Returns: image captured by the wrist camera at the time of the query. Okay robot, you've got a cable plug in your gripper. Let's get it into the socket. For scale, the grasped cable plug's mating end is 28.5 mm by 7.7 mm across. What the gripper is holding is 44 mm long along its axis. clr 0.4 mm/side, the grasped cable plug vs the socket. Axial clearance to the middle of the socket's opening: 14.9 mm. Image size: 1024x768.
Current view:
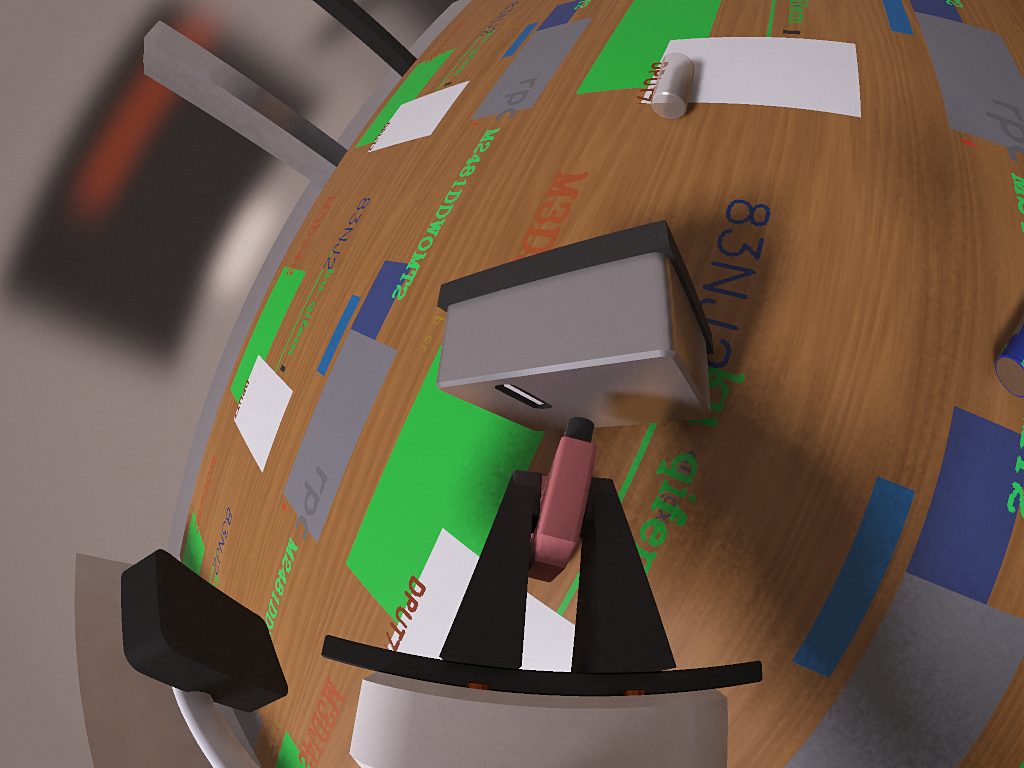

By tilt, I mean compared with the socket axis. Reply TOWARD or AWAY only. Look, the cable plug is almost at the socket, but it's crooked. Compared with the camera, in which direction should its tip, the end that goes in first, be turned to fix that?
TOWARD
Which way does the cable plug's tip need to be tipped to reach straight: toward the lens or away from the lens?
Toward the lens, by 18°.
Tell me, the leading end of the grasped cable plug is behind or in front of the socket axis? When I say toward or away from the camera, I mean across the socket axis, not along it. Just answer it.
in front
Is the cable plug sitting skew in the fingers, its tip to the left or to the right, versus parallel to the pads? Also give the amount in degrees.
9° right
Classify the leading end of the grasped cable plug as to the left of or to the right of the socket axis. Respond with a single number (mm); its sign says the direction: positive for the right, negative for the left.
+17
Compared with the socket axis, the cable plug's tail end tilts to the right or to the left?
left
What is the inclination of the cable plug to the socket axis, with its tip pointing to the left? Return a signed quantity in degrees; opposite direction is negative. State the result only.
-9
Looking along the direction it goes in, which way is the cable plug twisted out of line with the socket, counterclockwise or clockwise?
It's twisted 34° clockwise out of line.
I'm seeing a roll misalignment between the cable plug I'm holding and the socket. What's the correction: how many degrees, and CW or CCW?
34° CCW
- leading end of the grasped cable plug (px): (574, 439)
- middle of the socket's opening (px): (525, 397)
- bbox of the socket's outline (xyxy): [495, 384, 552, 408]
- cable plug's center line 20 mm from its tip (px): (562, 496)
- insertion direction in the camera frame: [0.08, -0.95, 0.31]
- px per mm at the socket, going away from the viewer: 0.8
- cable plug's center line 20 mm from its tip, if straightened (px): (571, 502)
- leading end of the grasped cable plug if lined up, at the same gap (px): (521, 440)
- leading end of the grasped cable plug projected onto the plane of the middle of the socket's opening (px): (576, 395)
